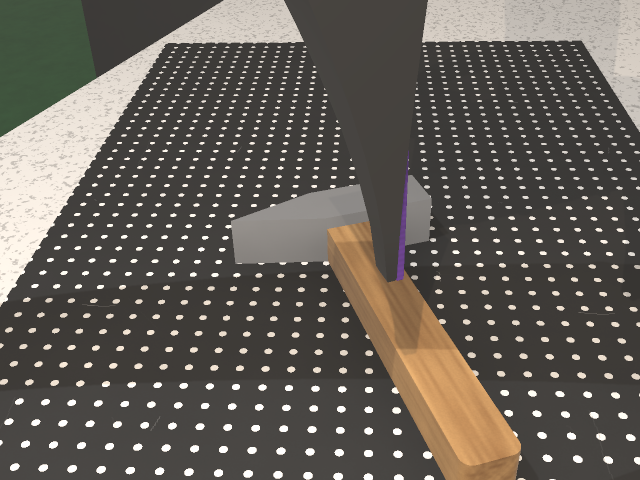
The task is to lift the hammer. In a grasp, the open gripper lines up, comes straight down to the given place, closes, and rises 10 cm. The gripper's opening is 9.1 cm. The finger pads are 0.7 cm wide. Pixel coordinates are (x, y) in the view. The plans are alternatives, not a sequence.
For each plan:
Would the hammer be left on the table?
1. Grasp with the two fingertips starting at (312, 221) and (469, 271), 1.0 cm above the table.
Yes.
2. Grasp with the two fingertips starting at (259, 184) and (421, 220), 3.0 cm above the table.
Yes.
